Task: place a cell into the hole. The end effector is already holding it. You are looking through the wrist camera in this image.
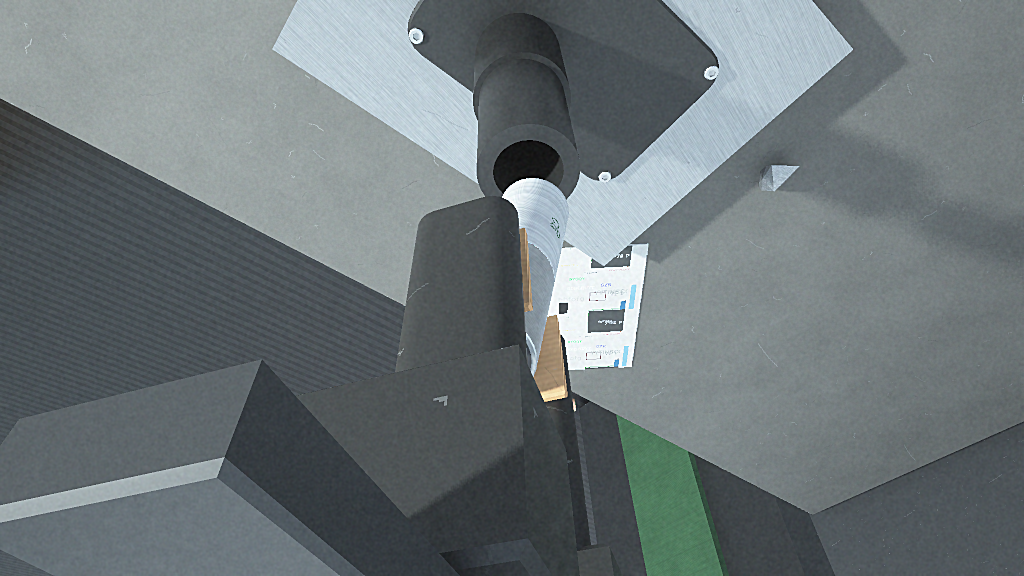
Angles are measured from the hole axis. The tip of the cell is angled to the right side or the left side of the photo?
It is angled to the right side.
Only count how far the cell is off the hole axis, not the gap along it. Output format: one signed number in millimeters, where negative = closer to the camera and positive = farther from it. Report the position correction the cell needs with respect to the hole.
-4
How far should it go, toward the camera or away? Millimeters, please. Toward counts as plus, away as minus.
+4 mm
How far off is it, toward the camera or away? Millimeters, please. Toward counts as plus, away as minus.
-4 mm
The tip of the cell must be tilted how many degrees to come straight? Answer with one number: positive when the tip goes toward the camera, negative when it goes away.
+13°
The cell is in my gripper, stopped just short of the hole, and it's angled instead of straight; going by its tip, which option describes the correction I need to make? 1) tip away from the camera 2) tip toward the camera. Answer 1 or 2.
2
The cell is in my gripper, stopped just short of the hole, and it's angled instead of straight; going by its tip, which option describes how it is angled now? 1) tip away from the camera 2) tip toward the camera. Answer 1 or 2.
1
